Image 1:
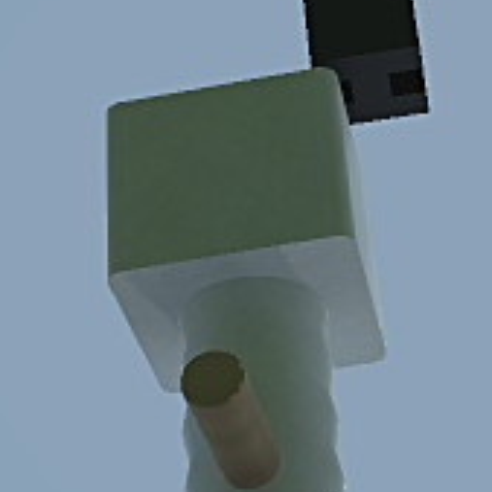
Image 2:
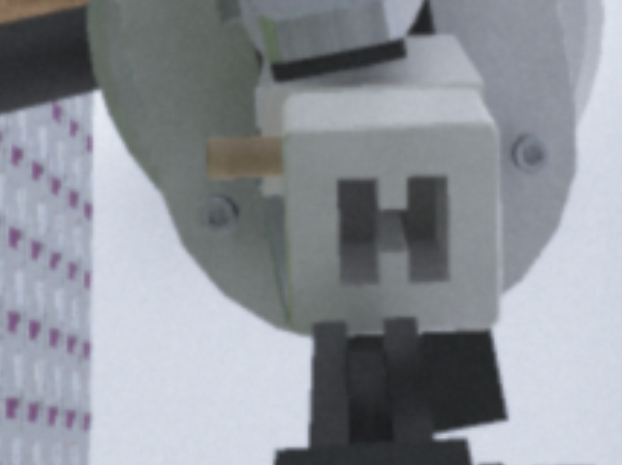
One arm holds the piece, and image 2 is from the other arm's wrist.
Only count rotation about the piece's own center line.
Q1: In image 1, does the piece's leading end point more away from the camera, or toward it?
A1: away
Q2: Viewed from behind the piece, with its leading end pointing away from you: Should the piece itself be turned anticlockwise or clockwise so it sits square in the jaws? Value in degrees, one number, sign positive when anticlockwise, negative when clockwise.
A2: -10
